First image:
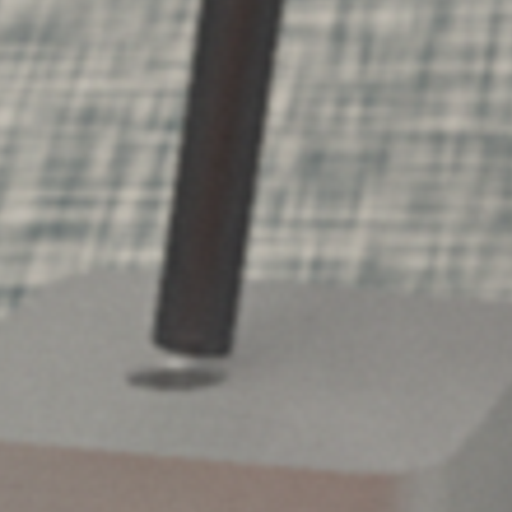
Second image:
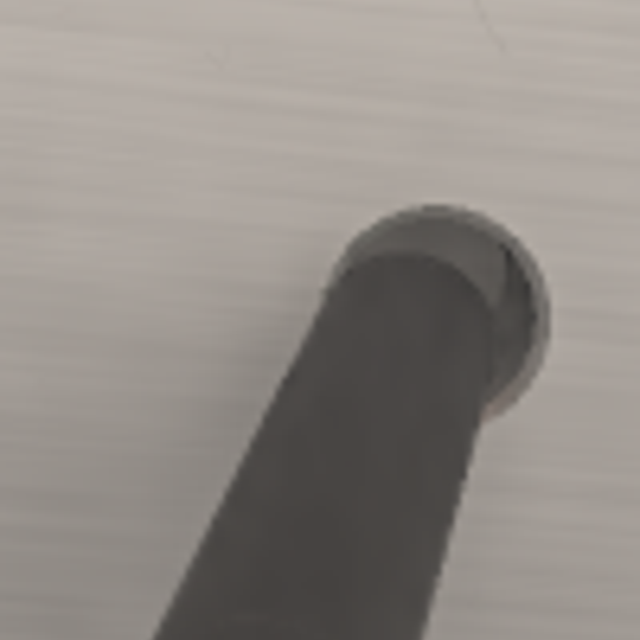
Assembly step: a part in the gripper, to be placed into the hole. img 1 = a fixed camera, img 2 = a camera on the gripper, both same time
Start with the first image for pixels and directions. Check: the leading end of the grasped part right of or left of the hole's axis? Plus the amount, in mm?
right, 2.7 mm
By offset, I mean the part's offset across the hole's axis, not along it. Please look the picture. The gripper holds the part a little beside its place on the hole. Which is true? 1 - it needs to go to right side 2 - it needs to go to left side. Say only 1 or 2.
2
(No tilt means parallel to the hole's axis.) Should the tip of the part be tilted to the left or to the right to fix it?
The tip should be tilted to the right.
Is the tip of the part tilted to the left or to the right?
The tip is tilted to the left.
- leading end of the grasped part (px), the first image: (191, 345)
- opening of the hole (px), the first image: (175, 375)
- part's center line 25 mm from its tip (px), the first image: (213, 197)
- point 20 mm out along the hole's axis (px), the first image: (174, 255)
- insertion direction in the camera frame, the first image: [-0.05, 0.95, 0.30]
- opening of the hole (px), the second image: (436, 321)
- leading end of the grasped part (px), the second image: (405, 343)
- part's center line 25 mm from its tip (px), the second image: (377, 417)
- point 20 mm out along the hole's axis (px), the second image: (458, 368)
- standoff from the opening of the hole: 4.9 mm
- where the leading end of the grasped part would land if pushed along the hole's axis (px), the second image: (401, 332)
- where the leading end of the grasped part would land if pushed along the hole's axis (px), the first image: (191, 374)
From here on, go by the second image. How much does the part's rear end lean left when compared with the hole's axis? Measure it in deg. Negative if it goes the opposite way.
8
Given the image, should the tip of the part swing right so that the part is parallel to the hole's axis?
no
